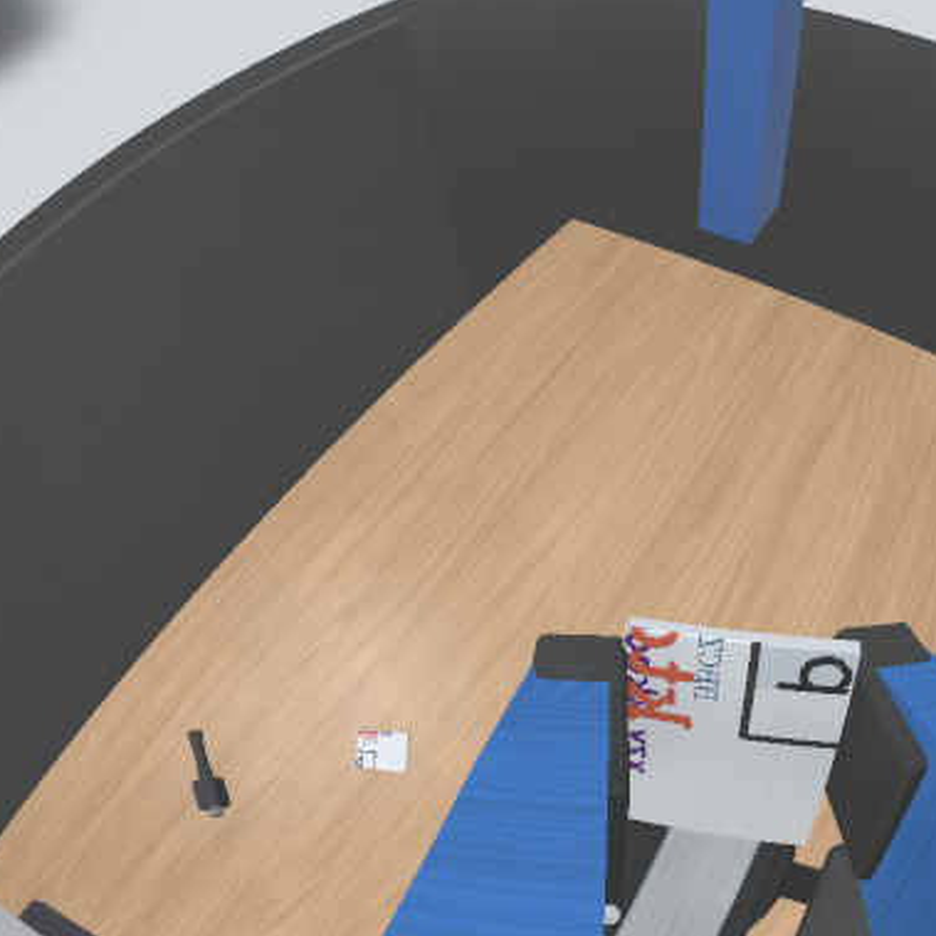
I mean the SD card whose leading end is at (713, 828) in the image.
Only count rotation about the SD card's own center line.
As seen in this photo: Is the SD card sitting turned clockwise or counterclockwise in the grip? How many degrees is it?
clockwise, 18°
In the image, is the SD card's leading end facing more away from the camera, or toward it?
away
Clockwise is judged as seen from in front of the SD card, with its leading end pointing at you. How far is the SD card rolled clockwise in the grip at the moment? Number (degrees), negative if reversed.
-18
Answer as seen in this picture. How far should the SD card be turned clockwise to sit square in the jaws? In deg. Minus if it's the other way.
-18
